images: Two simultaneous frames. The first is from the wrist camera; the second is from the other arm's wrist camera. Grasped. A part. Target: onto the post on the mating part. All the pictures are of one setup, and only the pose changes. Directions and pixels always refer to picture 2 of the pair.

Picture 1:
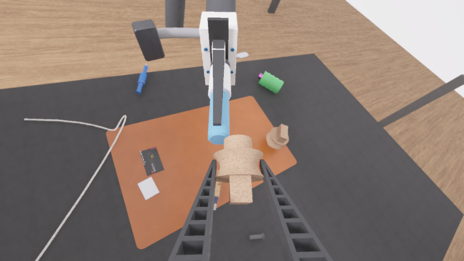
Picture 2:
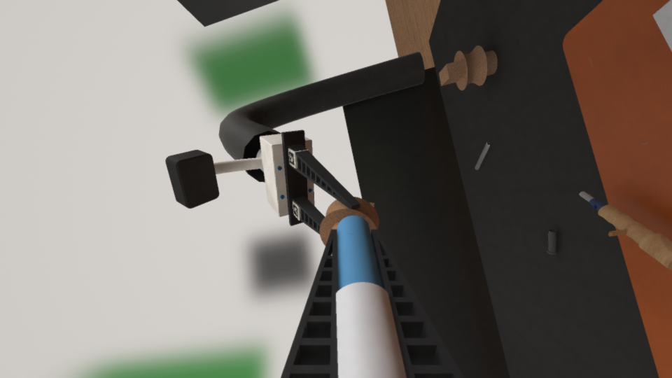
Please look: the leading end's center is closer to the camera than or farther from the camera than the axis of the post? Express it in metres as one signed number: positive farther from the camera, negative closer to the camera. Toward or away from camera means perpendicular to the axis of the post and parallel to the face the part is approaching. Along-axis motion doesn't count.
0.0172
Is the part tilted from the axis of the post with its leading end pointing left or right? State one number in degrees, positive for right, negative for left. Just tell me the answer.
-11
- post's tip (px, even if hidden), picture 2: (353, 227)
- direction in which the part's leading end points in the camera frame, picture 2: [-0.19, 0.41, -0.89]
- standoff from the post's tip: 0.0032 m

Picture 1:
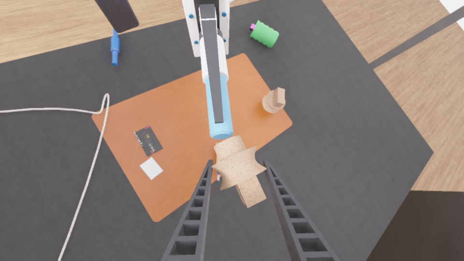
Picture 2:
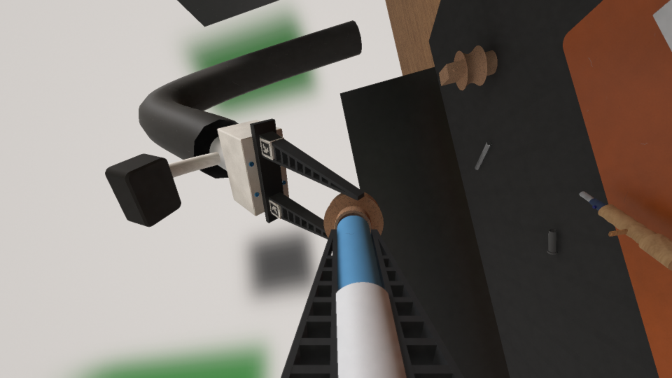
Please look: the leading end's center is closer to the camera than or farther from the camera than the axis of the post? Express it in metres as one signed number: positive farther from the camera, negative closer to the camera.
0.0039
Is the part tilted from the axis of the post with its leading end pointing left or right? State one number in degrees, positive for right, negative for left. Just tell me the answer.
-3
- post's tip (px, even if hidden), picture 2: (353, 227)
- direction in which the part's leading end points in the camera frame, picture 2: [-0.08, 0.12, -0.99]
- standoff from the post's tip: 0.0049 m

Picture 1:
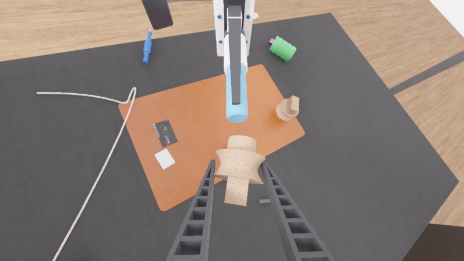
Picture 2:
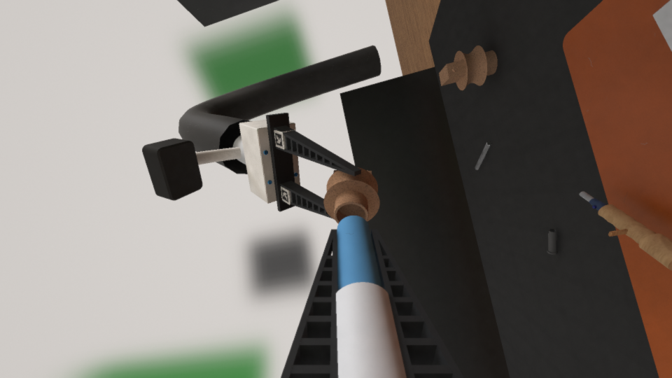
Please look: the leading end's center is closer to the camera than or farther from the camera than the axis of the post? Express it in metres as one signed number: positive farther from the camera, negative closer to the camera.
0.0041
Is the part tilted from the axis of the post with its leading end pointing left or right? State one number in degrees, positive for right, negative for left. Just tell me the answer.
-5
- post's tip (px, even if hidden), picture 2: (353, 227)
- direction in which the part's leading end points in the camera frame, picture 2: [-0.07, 0.55, -0.83]
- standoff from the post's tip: 0.0222 m
